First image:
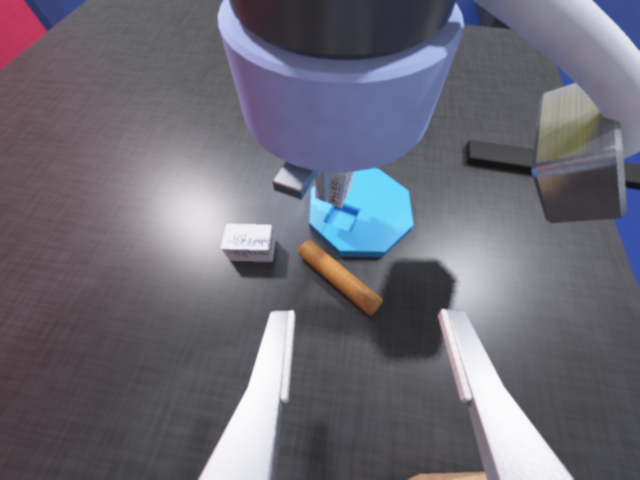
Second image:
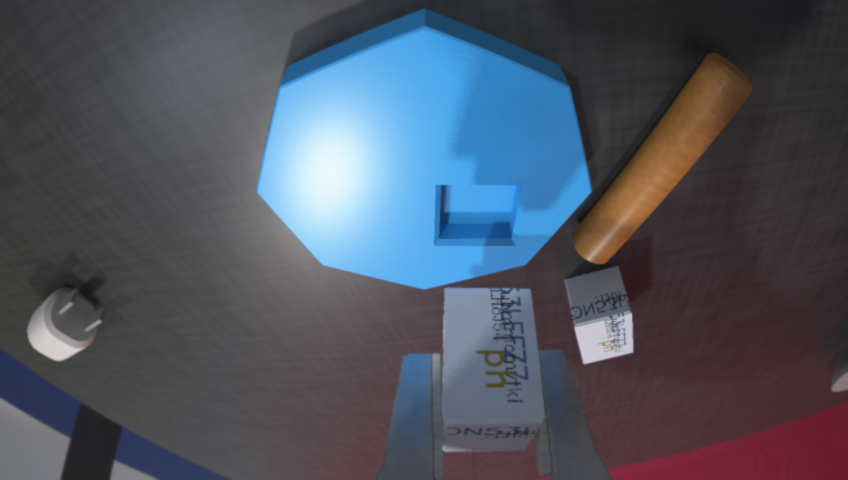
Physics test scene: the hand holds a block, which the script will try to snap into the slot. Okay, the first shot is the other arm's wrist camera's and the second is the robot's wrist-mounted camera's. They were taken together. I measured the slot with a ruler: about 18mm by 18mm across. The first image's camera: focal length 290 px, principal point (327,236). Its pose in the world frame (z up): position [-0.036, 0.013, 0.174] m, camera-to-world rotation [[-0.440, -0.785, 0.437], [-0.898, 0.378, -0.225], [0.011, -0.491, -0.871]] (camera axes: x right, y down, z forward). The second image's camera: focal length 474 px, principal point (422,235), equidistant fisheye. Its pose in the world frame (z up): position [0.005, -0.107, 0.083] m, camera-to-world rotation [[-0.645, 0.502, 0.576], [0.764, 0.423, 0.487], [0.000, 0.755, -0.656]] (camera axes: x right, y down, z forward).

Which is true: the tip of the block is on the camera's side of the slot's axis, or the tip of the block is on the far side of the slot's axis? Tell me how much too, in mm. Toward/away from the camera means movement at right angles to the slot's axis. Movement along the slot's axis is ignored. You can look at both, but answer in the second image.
7.4 mm to the far side

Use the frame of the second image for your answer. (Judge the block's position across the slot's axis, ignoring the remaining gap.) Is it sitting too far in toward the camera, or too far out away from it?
Too far out away from it

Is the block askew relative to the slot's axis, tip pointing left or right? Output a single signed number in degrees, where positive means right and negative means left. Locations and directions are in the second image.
2

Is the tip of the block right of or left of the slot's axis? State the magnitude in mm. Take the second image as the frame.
0.9 mm left

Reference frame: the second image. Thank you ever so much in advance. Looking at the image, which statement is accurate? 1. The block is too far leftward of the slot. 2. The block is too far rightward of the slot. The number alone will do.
1

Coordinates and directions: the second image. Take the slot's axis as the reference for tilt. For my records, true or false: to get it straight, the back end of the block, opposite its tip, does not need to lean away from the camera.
False

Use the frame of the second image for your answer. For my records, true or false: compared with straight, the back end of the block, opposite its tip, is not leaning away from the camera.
True

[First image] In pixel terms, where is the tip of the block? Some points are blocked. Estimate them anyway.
(333,193)

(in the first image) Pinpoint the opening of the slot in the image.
(342,215)

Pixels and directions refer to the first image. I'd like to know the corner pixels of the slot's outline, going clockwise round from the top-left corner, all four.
(335,201), (359,210), (349,230), (325,221)

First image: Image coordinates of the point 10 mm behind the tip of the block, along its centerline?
(334,183)

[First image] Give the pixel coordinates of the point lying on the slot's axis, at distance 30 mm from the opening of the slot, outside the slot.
(345,187)

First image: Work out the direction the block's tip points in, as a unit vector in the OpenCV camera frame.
[-0.06, 0.51, 0.86]

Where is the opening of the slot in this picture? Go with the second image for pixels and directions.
(479,217)

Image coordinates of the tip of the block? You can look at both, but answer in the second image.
(484,310)

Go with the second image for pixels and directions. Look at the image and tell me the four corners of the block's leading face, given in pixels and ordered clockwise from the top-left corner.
(448,287), (526,288), (515,329), (446,329)

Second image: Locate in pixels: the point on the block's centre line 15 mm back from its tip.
(486,372)

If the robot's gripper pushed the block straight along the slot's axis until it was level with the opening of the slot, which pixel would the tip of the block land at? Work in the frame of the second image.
(477,238)

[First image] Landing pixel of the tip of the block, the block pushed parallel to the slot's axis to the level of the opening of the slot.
(332,212)

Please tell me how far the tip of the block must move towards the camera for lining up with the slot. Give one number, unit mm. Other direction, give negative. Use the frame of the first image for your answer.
2.3
